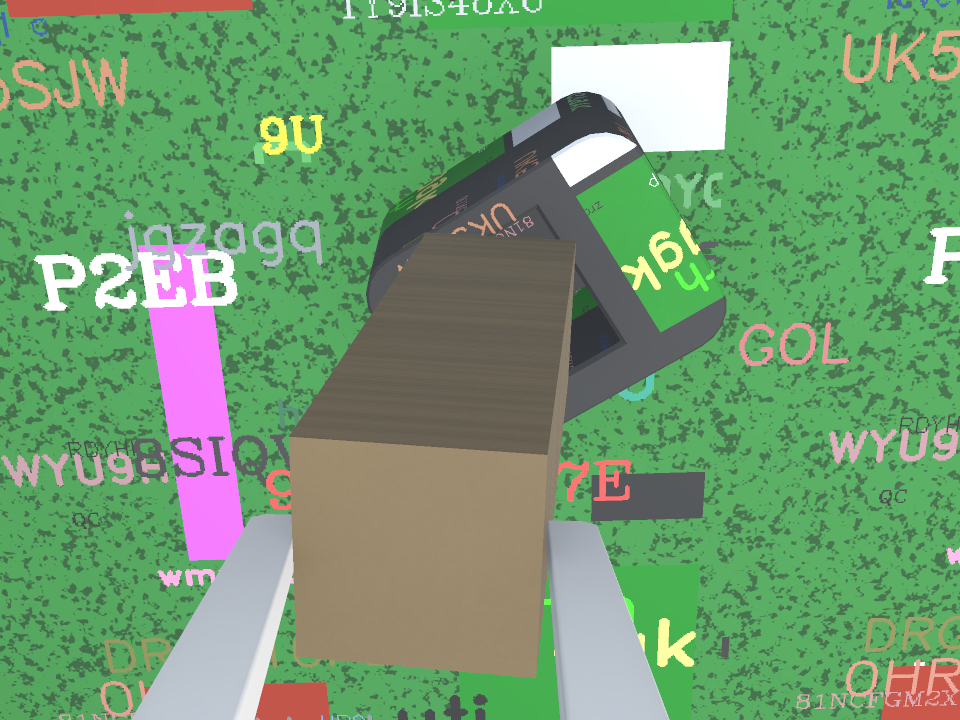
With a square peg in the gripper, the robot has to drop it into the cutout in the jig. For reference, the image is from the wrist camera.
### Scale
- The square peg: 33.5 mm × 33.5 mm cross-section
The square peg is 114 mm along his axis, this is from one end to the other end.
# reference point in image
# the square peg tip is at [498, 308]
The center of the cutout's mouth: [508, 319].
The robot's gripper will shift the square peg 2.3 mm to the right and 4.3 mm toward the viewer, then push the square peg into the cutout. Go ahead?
No. That move goes the wrong way. Tilt the square peg's back end 6° to the right and 5° away from the viewer, pivoting on its leading end. Turn it 34° anticlockwise, as seen from its back end. Shift the square peg 2.3 mm to the right and 4.3 mm away from the viewer. Then slide it straight in.
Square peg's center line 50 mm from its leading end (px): [472, 387]
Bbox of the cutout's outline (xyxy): [394, 209, 621, 421]
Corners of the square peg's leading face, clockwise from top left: [426, 232], [576, 240], [568, 381], [424, 372]
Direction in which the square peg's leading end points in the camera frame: [0.11, -0.34, 0.94]
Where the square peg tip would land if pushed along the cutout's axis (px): [498, 302]
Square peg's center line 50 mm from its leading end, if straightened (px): [503, 406]
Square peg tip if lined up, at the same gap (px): [509, 325]
